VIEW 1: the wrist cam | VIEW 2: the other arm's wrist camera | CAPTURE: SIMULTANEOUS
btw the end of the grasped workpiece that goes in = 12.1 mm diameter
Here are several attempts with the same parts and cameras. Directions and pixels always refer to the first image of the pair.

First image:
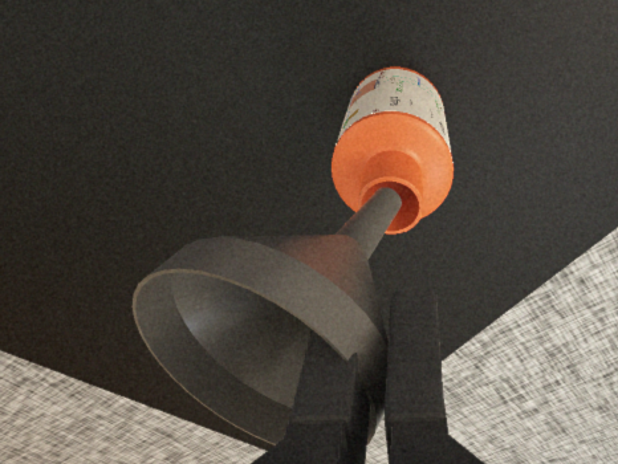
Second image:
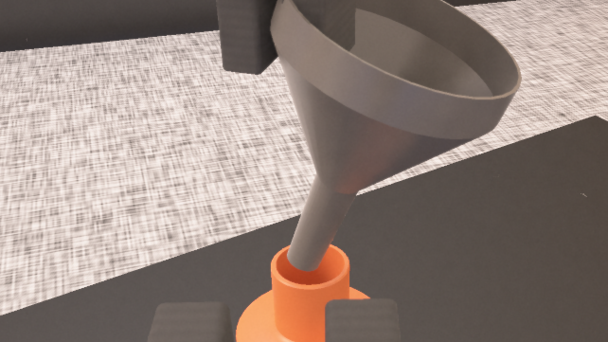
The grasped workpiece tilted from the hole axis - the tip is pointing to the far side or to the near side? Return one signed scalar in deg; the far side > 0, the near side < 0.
-4
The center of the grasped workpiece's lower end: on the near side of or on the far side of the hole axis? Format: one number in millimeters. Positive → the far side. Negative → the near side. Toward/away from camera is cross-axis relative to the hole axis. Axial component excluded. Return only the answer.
-6
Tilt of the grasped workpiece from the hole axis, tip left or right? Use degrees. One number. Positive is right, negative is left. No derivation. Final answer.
+20
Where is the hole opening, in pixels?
(390, 207)

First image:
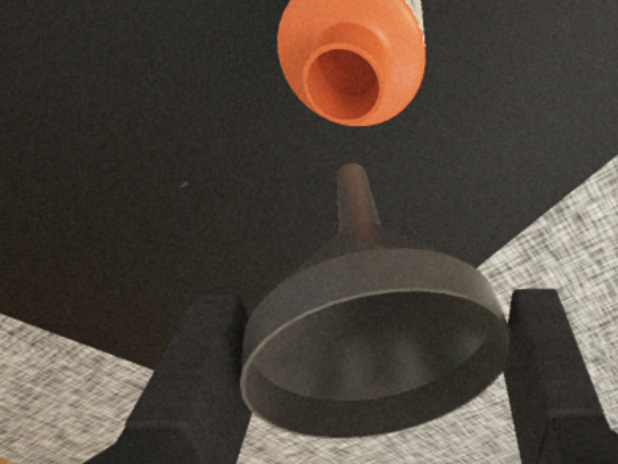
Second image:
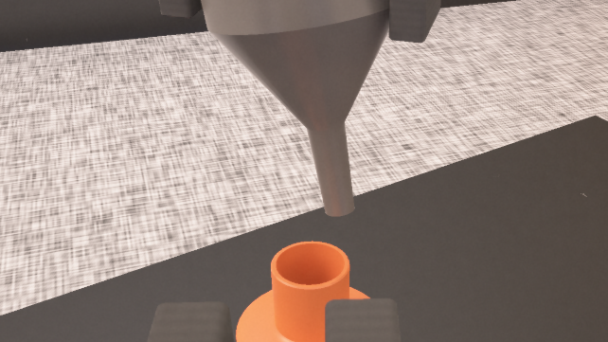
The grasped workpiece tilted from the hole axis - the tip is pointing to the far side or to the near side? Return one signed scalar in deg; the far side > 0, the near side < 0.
-2
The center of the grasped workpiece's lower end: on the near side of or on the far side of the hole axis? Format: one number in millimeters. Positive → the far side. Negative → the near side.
+28
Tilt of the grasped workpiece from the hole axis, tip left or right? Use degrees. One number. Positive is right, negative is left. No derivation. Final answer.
-12
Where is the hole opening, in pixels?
(343, 86)

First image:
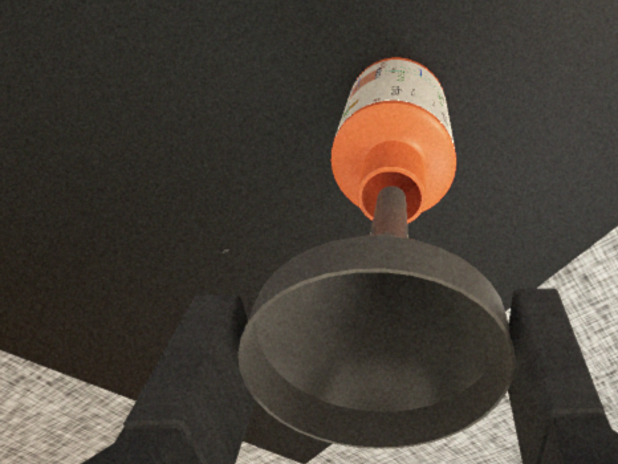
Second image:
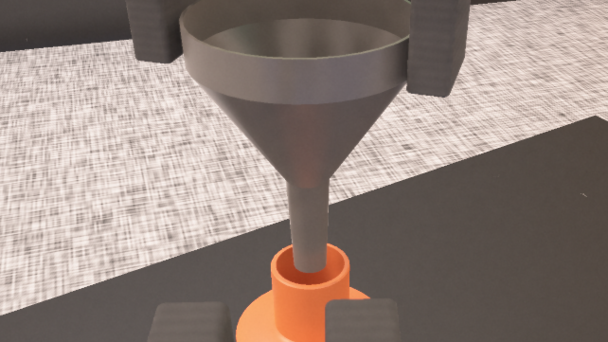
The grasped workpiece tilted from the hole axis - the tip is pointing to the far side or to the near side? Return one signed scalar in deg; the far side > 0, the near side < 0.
0
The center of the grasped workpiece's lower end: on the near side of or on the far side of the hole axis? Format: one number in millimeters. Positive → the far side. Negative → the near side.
0
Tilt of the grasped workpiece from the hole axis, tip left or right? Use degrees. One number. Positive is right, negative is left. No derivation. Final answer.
0
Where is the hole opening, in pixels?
(391, 198)
